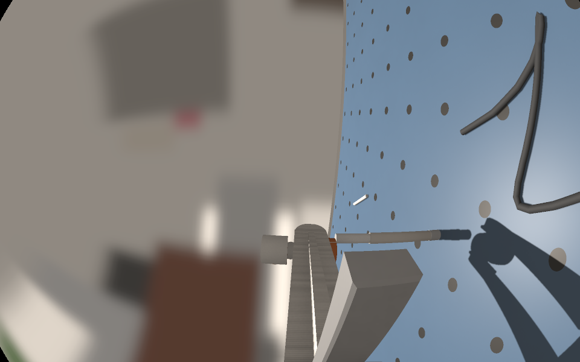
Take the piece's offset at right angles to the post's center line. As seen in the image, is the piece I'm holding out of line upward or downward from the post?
downward
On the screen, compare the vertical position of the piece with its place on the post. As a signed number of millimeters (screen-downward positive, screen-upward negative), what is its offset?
+8 mm
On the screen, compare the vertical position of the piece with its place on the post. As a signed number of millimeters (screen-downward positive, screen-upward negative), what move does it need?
-8 mm
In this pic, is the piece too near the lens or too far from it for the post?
Too near
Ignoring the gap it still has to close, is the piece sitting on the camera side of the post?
Yes
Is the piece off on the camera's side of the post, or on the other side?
the camera's side
